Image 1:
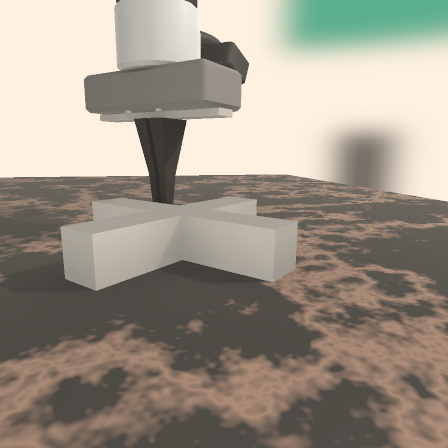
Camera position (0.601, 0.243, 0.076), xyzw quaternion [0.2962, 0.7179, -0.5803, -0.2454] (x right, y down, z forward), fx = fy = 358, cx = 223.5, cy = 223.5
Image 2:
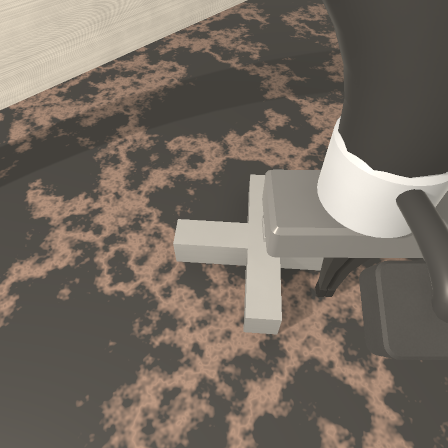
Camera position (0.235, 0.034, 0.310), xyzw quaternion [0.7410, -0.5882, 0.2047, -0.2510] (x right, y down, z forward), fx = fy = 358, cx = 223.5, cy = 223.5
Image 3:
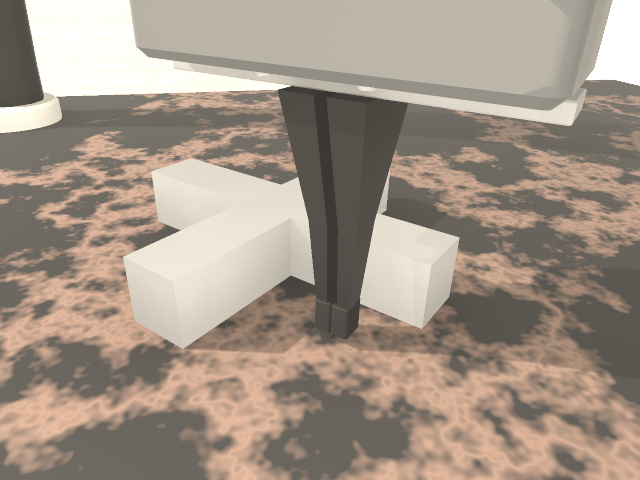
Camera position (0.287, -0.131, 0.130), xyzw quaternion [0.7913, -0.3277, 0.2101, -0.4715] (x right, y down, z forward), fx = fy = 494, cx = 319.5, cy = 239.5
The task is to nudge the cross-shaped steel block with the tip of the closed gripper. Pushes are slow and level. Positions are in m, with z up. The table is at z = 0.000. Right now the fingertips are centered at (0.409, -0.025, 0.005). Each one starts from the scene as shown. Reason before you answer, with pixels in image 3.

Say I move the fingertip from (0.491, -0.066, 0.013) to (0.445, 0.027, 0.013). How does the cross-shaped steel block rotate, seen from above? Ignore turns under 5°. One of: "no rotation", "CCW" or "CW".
Center of mass: (285, 228)
Path: (524, 275) to (309, 238)
Looking along the push, its line passes 0.002 m left of the center of mass.
The fingertip meets that side 73° from head-on, so it slides along it, and the force ends up left of the center of mass.
That turns it clockwise.
Answer: CW

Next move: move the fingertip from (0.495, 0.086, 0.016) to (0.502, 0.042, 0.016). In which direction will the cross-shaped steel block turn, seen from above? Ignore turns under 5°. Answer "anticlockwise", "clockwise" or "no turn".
Center of mass: (285, 228)
Path: (299, 178) to (358, 195)
Looking along the push, its line passes 0.061 m left of the center of mass.
Pushing on the left turns it clockwise.
Answer: clockwise

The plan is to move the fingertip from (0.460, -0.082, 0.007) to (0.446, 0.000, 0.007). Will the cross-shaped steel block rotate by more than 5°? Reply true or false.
Center of mass: (285, 228)
Path: (526, 331) to (349, 267)
Looking along the push, its line passes 0.001 m left of the center of mass.
That leaves almost no lever to turn it.
Answer: false

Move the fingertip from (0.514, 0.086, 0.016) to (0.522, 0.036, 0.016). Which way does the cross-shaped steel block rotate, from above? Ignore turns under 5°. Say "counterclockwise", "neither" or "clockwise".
Center of mass: (285, 228)
Path: (320, 171) to (386, 189)
Looking along the push, its line passes 0.080 m left of the center of mass.
Pushing on the left turns it clockwise.
Answer: clockwise

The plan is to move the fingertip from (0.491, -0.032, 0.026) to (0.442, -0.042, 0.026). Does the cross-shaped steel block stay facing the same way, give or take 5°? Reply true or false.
Center of mass: (285, 228)
Path: (463, 224) to (421, 268)
Looking along the push, its line passes 0.080 m left of the center of mass.
Pushing on the left turns it clockwise.
Answer: false
